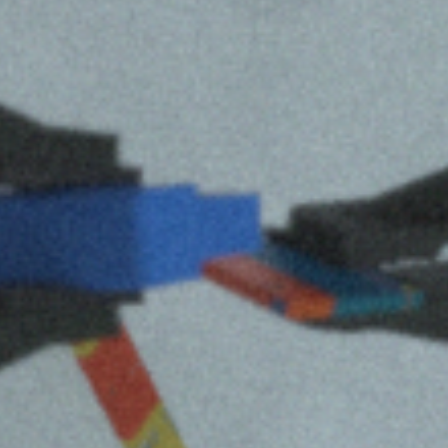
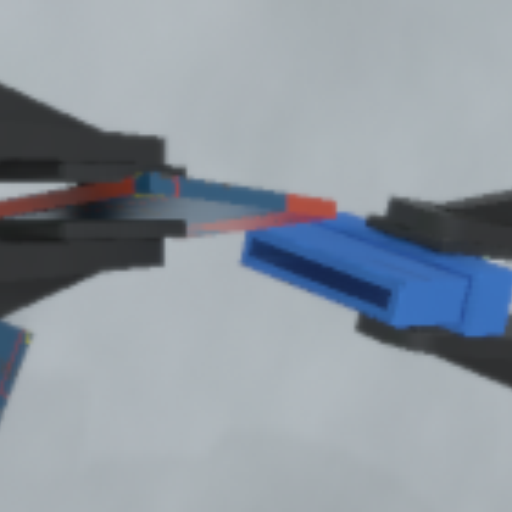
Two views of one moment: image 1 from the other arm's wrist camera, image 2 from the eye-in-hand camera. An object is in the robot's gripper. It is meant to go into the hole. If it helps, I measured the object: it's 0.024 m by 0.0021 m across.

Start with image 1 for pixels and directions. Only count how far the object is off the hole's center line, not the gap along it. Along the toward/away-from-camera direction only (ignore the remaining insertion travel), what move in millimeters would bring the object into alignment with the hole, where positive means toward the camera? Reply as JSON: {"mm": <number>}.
{"mm": 2}

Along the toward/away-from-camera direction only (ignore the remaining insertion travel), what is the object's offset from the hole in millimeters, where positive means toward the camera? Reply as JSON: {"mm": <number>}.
{"mm": -2}

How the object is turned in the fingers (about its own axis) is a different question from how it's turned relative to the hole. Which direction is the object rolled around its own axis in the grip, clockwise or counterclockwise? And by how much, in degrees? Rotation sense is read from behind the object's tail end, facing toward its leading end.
7.0° counterclockwise

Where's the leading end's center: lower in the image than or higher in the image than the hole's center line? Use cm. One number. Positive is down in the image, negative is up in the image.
0.6

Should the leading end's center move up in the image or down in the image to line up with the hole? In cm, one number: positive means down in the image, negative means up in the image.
-0.6

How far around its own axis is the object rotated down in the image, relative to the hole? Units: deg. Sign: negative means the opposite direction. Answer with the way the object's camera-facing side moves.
21.6

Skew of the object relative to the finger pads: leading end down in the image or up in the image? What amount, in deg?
4.8° up
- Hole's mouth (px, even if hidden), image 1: [149, 222]
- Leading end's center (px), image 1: [205, 270]
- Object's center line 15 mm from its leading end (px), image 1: [276, 268]
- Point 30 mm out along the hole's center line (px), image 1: [284, 205]
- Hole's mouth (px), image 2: [316, 272]
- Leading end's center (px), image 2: [256, 221]
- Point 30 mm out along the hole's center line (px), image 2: [144, 274]
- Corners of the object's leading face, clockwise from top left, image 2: [181, 223], [336, 200], [337, 218], [182, 239]
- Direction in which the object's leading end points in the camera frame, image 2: [0.44, 0.07, 0.90]
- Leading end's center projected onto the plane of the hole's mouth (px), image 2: [321, 223]
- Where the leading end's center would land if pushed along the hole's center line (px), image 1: [145, 281]

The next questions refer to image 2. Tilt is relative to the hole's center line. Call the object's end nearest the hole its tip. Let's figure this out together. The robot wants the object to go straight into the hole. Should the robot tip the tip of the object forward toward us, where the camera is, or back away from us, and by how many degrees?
Forward toward us, 4.8 degrees.

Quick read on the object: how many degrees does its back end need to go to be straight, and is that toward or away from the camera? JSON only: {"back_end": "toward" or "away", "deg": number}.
{"back_end": "away", "deg": 4.8}

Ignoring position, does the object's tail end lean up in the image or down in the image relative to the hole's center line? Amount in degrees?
3.2° up
